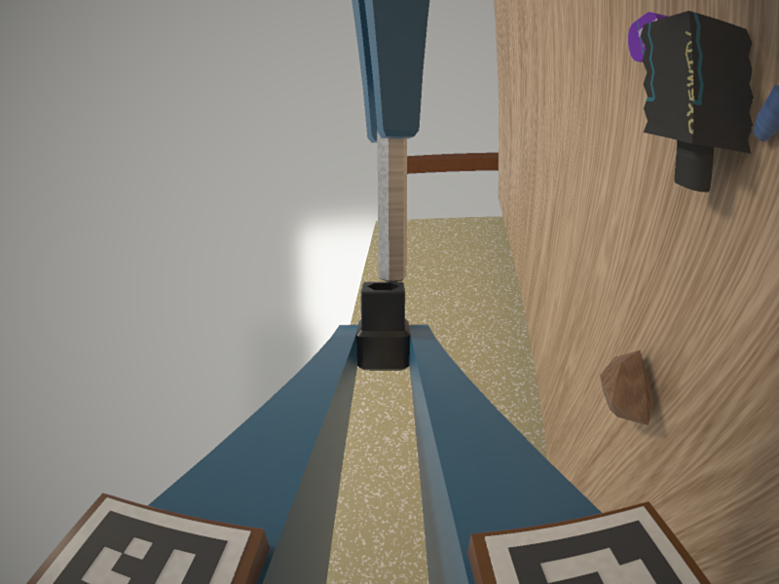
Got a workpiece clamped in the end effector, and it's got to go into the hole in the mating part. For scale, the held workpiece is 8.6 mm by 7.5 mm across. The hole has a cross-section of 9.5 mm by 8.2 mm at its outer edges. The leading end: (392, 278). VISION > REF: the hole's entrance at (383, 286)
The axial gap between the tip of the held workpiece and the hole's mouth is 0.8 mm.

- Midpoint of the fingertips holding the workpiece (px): (391, 140)
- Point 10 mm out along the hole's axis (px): (383, 251)
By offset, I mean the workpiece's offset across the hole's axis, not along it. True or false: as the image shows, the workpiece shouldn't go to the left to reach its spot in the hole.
False
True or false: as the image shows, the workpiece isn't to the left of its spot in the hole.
True
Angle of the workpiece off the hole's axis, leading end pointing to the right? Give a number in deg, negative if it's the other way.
0.3
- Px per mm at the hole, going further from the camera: 1.0
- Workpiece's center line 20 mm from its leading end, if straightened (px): (392, 211)
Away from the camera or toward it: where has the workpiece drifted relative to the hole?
Away from it
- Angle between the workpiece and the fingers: 1.2 degrees
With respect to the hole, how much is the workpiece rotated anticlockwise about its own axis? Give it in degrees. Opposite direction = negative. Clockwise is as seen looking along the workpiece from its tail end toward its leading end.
14.7
